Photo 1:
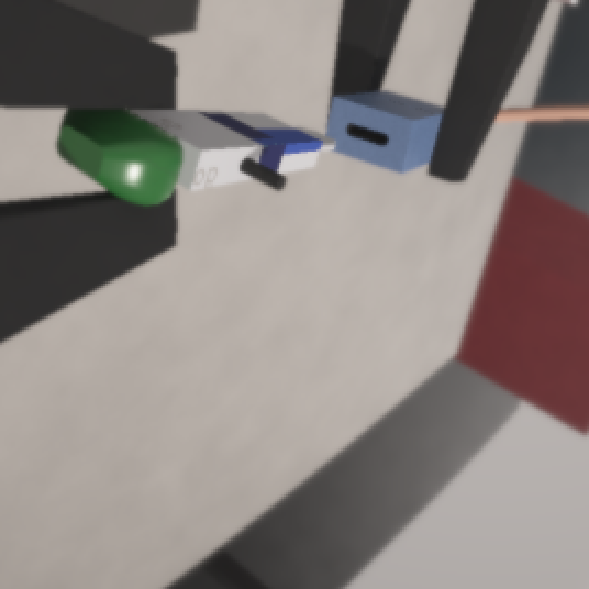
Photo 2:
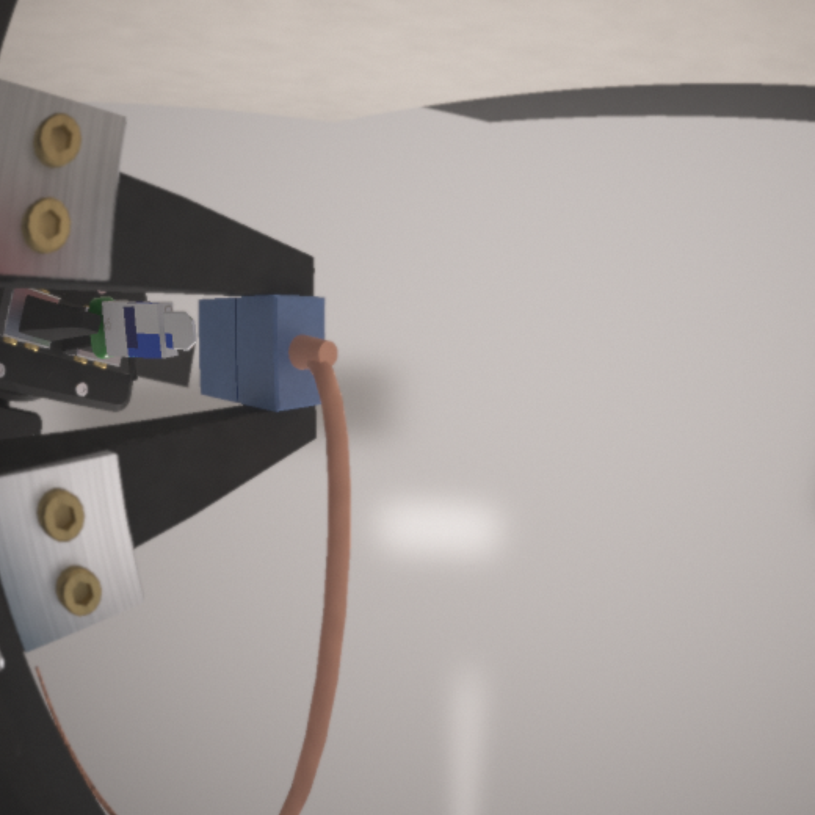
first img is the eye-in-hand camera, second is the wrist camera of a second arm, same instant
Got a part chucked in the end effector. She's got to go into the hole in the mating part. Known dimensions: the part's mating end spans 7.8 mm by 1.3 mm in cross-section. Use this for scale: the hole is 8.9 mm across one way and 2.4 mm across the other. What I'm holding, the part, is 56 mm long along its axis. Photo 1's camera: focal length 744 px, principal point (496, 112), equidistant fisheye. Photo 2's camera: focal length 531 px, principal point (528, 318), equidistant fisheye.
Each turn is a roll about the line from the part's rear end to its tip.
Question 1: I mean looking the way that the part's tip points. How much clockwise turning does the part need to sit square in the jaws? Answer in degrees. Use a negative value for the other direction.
-21
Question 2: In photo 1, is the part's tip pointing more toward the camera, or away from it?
away
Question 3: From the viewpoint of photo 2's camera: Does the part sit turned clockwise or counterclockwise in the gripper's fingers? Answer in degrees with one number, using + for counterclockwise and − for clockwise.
21
